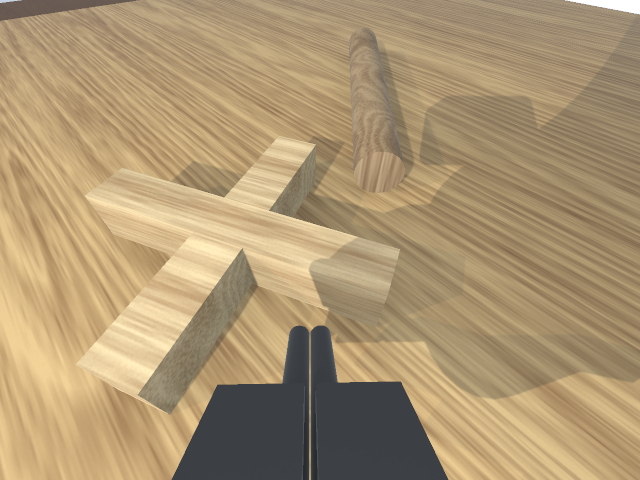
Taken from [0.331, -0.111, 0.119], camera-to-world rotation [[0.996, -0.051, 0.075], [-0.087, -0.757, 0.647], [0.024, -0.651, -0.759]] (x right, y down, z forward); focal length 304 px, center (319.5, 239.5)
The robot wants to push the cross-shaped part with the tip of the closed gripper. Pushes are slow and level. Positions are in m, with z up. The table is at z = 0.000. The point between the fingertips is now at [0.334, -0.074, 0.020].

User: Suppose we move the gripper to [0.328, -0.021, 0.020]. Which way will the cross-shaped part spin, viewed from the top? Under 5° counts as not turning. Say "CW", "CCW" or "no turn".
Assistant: CCW
